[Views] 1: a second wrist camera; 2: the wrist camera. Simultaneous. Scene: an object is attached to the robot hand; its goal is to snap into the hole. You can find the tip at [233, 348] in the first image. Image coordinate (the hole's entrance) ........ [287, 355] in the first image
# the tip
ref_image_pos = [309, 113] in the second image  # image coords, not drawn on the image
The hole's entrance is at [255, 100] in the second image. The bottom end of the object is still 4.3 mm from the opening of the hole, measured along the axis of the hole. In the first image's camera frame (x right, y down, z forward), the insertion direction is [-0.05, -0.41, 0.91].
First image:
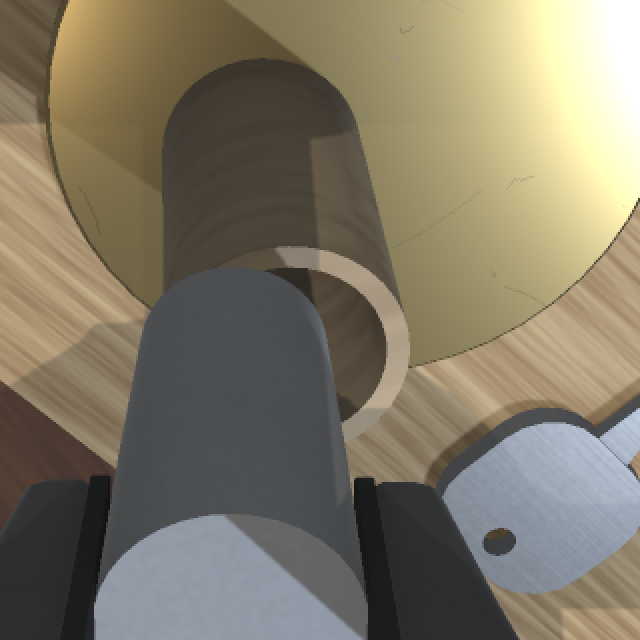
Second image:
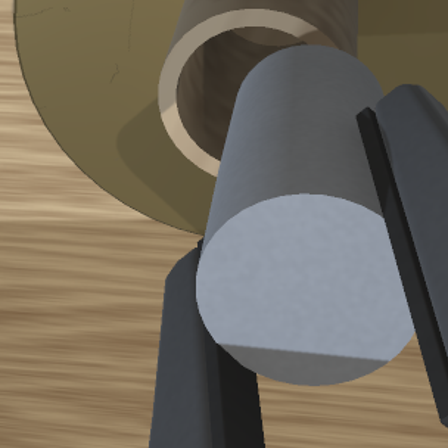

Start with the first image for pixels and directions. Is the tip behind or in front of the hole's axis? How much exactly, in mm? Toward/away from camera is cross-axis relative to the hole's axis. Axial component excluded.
3.9 mm in front

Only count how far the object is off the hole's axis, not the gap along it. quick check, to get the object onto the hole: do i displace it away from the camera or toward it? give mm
away from the camera, 3.9 mm
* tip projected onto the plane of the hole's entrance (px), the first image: [231, 321]
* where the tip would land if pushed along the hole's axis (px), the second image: [311, 95]

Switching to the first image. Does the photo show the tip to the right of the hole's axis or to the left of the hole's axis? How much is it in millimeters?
4.4 mm left

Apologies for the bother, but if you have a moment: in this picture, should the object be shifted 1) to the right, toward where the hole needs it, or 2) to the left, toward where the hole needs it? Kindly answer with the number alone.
1
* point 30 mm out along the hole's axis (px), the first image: [316, 585]
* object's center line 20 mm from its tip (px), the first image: [232, 496]
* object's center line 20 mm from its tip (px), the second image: [309, 208]
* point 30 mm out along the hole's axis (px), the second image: [229, 251]

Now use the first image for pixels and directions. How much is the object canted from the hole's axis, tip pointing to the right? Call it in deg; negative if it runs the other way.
3

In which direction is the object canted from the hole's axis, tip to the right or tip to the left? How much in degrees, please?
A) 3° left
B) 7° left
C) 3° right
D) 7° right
C

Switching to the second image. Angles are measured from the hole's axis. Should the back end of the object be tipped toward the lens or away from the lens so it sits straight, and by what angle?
Away from the lens, 2°

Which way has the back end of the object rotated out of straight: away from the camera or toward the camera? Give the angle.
Toward the camera, 2°
